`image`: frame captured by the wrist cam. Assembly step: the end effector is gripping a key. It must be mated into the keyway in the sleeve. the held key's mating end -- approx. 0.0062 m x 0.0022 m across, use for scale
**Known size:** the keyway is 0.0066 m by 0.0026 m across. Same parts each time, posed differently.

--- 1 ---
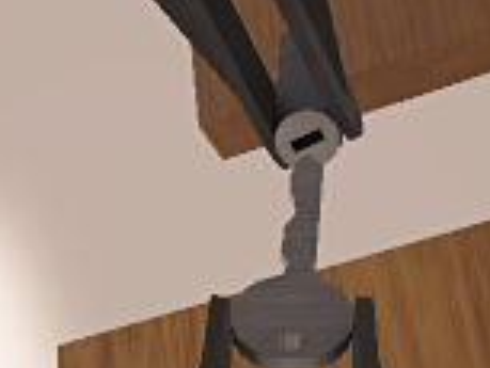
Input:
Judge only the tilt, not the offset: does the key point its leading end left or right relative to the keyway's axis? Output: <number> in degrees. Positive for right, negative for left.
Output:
3

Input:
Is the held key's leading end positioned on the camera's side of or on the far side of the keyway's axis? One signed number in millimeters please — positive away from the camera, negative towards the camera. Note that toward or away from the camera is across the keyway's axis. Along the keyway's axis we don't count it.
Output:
0.0

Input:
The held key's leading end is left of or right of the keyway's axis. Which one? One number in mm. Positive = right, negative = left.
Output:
0.0

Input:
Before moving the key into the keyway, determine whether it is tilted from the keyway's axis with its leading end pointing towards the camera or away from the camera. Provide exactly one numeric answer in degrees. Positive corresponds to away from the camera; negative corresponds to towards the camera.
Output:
-10

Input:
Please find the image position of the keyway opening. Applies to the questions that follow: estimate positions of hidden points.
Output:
[307, 140]

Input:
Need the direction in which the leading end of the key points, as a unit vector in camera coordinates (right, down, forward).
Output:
[0.12, -0.71, 0.69]

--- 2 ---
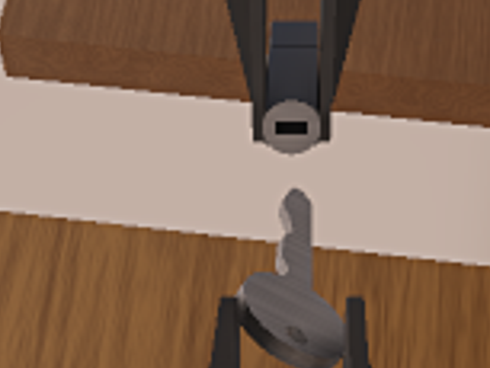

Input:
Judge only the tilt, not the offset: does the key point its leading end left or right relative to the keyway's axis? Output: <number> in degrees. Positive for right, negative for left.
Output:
0

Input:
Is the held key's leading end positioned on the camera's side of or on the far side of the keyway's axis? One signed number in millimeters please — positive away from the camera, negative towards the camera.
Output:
-1.2

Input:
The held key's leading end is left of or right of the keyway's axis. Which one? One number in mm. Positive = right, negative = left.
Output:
1.2

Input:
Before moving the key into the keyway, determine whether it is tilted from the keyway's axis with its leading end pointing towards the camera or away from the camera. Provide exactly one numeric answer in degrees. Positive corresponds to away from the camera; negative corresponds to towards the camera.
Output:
0

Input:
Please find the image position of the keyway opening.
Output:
[291, 127]

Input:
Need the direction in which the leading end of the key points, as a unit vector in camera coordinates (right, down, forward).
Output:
[0.08, -0.59, 0.81]

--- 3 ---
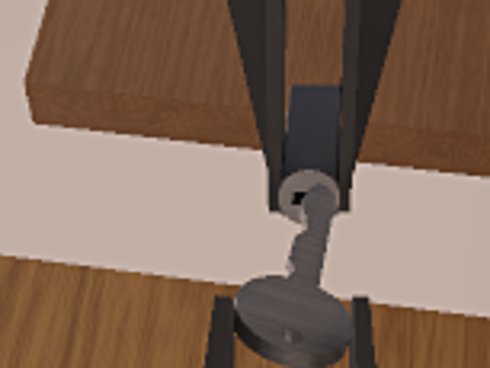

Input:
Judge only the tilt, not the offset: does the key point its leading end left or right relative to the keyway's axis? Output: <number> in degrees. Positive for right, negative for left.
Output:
5

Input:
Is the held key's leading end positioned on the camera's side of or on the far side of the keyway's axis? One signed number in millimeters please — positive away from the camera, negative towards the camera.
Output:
-7.5

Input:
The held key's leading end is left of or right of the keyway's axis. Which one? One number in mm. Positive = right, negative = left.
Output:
2.1

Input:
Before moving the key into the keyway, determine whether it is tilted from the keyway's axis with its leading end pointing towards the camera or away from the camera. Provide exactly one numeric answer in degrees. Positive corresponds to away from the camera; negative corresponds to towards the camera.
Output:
-4

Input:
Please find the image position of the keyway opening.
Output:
[308, 198]

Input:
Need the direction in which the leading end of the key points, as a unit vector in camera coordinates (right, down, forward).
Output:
[0.18, -0.60, 0.78]

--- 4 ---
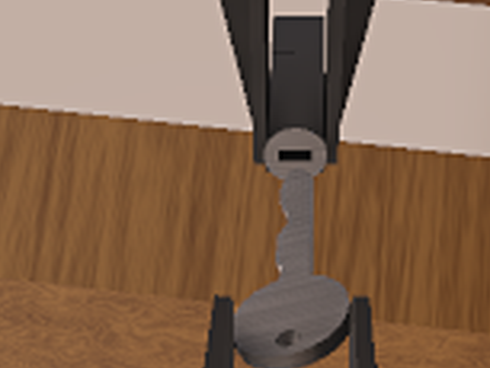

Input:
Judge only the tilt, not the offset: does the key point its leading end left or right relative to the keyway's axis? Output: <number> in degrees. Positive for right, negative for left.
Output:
0

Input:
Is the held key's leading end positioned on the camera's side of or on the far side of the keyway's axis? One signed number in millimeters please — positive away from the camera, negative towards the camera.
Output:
-3.2

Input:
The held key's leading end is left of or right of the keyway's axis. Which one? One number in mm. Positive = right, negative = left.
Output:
0.3

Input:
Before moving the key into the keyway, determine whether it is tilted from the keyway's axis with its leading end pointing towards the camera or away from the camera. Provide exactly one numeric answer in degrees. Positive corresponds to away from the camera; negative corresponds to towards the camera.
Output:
0

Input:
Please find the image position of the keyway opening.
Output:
[295, 155]

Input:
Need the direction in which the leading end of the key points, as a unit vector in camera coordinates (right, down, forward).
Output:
[0.08, -0.66, 0.74]

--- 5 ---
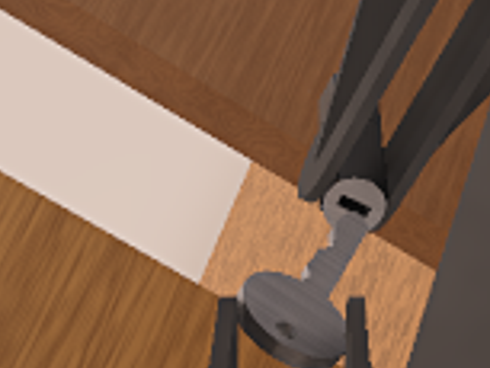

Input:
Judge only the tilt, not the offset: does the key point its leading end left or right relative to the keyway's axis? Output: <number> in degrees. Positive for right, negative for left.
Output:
14

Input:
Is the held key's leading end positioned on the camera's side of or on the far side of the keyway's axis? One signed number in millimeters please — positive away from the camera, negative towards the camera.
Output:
-1.9

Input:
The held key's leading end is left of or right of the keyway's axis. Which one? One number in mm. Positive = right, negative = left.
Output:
0.2

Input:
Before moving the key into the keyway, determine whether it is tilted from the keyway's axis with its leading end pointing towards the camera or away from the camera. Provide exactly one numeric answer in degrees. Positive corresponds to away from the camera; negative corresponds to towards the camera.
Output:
7

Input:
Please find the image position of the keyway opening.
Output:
[353, 206]

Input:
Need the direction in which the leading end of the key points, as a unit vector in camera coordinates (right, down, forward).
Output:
[0.33, -0.48, 0.81]

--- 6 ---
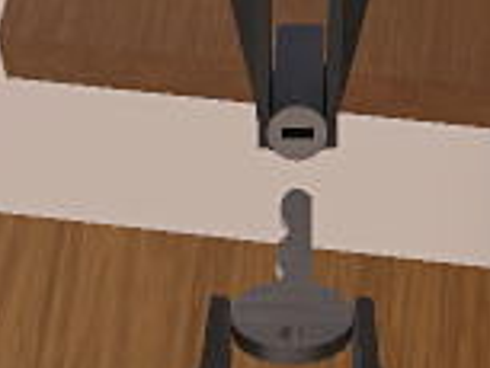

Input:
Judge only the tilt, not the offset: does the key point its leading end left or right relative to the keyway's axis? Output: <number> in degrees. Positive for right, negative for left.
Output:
0

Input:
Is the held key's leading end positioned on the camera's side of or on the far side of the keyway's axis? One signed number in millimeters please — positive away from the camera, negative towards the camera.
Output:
0.0

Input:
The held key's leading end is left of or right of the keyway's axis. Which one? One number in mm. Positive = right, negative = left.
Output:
0.0

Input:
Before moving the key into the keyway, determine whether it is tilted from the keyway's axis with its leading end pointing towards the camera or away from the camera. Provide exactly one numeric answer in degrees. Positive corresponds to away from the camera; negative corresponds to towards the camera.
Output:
0

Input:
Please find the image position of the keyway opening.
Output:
[297, 133]

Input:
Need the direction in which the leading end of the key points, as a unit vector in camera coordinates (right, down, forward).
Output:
[0.08, -0.59, 0.81]

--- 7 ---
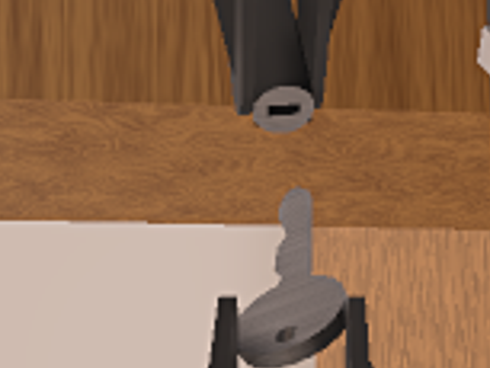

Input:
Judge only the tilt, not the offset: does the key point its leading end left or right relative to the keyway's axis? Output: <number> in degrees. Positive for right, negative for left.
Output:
6

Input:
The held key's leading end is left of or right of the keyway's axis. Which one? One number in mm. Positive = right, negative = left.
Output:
-1.2

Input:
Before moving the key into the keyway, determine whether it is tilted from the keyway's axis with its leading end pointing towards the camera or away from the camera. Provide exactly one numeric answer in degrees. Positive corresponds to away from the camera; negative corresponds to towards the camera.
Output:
19

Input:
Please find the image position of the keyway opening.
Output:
[283, 109]

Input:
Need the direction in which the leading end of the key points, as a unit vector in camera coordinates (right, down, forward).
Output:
[0.08, -0.59, 0.81]
